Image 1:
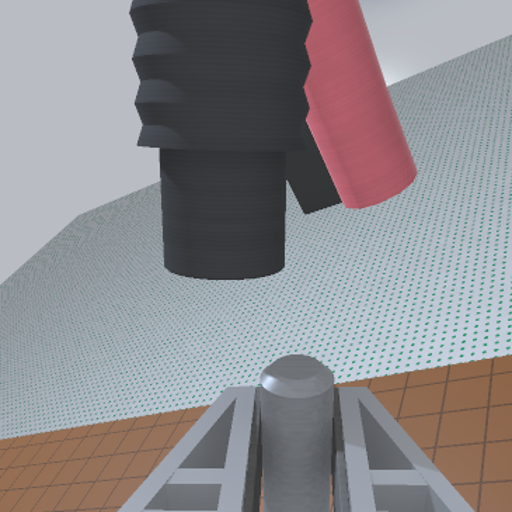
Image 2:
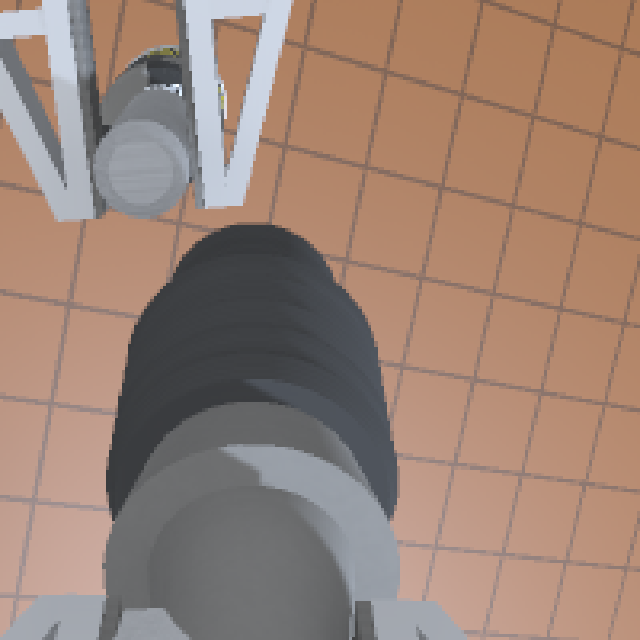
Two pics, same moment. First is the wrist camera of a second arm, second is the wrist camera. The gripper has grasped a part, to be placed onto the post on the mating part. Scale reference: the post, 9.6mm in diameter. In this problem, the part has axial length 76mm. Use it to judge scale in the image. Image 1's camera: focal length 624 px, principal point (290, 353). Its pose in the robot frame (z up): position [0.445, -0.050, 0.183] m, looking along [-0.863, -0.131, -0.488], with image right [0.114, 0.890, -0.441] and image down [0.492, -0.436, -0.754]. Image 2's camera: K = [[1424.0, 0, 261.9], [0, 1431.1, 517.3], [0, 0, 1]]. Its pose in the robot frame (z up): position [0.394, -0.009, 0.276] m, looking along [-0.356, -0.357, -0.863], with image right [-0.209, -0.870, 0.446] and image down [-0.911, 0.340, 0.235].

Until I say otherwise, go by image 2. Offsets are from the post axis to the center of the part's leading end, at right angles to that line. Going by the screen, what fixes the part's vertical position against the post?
Bring it higher

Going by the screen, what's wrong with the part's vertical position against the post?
It's low

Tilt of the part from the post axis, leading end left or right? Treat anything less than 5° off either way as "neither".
neither

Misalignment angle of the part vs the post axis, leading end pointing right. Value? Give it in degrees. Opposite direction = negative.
1

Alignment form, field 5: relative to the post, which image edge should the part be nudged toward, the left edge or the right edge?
Left edge

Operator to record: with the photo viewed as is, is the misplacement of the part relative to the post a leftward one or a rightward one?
Rightward

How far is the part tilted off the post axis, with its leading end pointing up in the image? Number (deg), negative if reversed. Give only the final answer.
9

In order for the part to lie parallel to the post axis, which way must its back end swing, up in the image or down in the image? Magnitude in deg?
Up, 9°

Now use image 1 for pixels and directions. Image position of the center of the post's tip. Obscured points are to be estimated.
(297, 366)

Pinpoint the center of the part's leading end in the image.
(224, 266)

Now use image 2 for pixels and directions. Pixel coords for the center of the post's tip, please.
(140, 172)

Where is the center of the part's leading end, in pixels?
(252, 304)

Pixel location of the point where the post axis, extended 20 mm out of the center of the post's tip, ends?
(125, 205)

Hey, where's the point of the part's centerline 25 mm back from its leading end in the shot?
(252, 424)

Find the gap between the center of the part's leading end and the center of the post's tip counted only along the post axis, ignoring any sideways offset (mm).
8.7 mm

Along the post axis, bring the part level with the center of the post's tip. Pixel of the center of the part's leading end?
(252, 284)

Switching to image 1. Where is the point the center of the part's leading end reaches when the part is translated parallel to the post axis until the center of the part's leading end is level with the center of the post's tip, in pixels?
(228, 323)

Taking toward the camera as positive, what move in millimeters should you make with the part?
12.7 mm

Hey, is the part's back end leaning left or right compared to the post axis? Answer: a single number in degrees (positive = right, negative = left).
2

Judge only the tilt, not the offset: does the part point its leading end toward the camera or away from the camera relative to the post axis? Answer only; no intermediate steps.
Toward

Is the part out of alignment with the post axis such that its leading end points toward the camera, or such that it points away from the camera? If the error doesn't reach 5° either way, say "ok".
Toward
